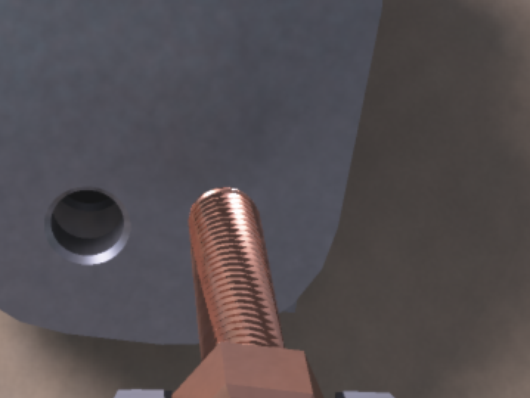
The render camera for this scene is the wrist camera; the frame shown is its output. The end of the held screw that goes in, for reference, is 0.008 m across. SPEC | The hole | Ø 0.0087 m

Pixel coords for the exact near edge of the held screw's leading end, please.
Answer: (223, 186)
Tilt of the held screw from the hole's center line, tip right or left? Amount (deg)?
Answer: 0 degrees
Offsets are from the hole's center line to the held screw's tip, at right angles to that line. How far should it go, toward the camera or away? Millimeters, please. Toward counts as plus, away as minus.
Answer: -5 mm
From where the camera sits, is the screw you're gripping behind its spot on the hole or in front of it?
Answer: In front
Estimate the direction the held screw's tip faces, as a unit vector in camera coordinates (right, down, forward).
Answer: [0.03, -0.38, 0.92]
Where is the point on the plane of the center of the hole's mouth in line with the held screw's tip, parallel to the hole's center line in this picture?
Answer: (218, 182)
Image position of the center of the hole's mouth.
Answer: (87, 226)
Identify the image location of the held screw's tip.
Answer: (223, 218)
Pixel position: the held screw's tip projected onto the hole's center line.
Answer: (85, 263)
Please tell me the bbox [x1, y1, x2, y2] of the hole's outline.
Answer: [50, 192, 123, 258]
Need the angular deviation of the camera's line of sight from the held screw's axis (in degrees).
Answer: 26
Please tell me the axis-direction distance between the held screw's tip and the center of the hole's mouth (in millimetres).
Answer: 10
